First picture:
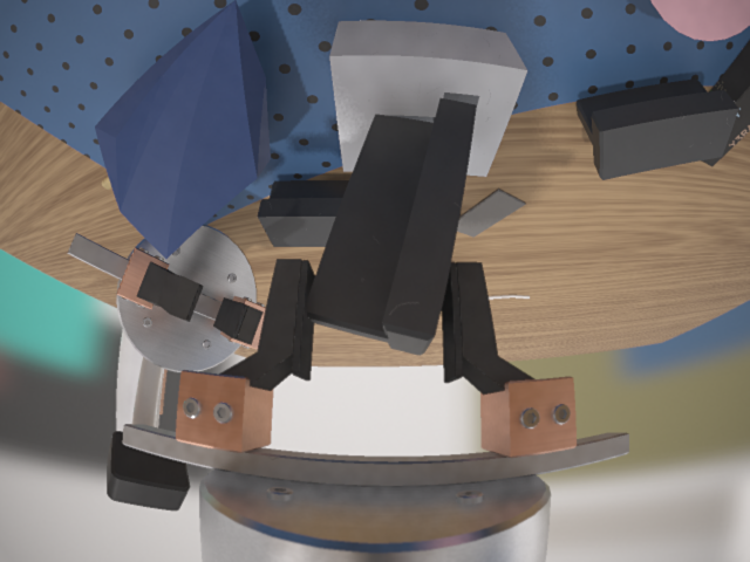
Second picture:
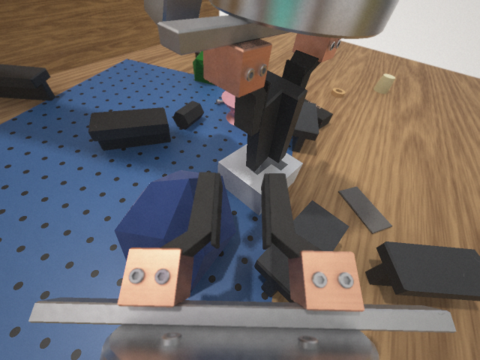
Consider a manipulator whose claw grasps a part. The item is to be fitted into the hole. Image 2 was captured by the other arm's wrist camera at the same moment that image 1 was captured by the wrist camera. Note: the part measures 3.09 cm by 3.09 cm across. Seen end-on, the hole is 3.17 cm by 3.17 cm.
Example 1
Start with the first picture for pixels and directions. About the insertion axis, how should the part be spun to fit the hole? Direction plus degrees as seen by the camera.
CW 4°
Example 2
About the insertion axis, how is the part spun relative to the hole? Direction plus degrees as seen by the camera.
CCW 4°
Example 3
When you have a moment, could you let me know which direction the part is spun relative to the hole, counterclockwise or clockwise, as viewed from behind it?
Counterclockwise
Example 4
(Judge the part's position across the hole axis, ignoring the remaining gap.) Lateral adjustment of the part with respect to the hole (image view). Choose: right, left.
Right
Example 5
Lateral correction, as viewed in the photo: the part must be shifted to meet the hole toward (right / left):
Right
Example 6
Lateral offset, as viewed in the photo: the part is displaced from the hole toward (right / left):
Left
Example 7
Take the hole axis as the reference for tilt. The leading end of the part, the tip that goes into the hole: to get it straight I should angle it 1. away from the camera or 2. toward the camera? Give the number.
1
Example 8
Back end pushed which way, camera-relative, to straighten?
Toward the camera.
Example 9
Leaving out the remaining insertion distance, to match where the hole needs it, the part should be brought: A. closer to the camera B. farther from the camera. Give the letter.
B
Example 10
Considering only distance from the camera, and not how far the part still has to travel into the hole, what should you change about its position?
Move it farther from the camera
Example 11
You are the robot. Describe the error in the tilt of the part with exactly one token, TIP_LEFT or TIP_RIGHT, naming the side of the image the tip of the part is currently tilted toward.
TIP_RIGHT
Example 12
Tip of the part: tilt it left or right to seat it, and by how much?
Left by 15°
